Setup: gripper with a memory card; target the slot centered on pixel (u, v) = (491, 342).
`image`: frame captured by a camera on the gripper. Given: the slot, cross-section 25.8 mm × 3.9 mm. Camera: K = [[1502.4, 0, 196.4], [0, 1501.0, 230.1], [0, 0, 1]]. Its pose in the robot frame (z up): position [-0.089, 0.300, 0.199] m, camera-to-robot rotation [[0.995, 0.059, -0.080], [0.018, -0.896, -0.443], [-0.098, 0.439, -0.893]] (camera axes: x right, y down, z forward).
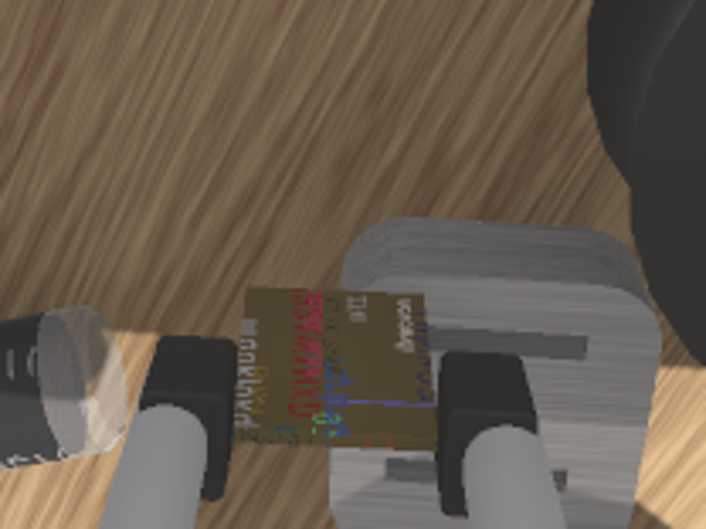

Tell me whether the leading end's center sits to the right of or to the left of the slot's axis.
Left
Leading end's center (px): (334, 295)

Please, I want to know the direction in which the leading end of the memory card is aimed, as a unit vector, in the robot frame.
[-0.02, 0.06, -1.00]

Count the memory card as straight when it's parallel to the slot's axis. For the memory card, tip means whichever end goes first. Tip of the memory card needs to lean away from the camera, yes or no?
Yes

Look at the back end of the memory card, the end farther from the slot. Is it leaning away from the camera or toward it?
Away

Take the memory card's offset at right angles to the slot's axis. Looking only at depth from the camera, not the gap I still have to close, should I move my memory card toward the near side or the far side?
Toward the far side.

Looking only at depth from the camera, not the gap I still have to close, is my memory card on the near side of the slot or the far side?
It's on the near side.

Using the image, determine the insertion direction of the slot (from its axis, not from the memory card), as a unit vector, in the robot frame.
[0.00, 0.00, -1.00]
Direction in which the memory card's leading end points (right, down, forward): [0.08, -0.50, 0.87]
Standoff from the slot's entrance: 1.5 mm
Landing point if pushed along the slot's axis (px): (334, 290)
